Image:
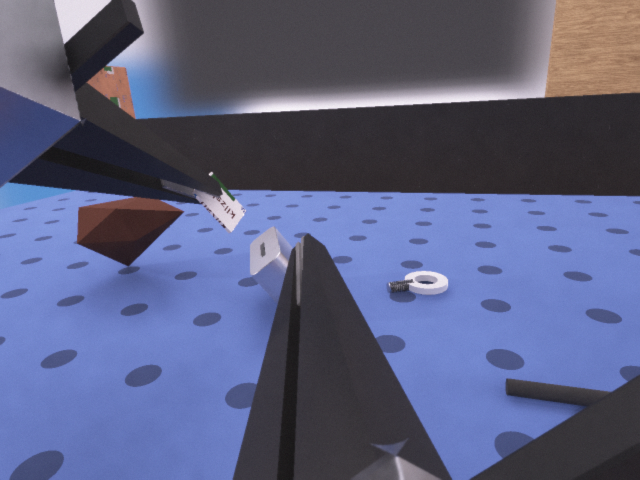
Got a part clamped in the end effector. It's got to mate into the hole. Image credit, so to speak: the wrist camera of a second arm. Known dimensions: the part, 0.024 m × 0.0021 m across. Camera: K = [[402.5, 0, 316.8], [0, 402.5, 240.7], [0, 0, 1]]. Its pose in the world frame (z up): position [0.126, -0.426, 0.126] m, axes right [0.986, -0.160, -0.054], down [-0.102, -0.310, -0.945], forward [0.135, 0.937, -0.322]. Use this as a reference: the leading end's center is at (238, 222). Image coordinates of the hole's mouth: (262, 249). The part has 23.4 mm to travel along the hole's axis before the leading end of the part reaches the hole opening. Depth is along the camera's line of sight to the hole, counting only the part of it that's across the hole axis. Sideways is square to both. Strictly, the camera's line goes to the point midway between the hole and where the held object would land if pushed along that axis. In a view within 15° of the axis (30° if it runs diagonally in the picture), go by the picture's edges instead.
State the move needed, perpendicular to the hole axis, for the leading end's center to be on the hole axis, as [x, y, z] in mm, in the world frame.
[0.0, 0.5, 0.0]
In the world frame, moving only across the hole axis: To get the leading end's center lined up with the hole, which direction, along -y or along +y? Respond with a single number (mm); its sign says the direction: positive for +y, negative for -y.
0
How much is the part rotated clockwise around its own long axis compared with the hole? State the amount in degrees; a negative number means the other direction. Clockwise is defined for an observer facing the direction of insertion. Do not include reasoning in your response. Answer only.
29
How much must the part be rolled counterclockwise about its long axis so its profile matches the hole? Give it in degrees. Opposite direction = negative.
29
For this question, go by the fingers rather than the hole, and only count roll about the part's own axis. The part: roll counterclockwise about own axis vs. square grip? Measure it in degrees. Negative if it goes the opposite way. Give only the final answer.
-12
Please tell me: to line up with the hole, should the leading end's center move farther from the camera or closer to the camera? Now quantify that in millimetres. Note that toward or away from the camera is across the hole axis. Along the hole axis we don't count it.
Can't tell exactly from this view: probably between 6 mm closer and 5 mm farther. I'd look again from closer, or from another side.
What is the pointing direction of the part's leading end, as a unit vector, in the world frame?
[0.56, 0.02, -0.83]
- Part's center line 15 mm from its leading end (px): (221, 203)
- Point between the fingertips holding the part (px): (213, 194)
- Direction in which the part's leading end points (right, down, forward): [0.59, 0.72, 0.36]
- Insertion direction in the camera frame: [0.59, 0.73, 0.34]
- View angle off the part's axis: 78°
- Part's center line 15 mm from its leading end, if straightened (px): (221, 203)
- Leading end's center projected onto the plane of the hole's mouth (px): (262, 249)
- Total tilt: 1°
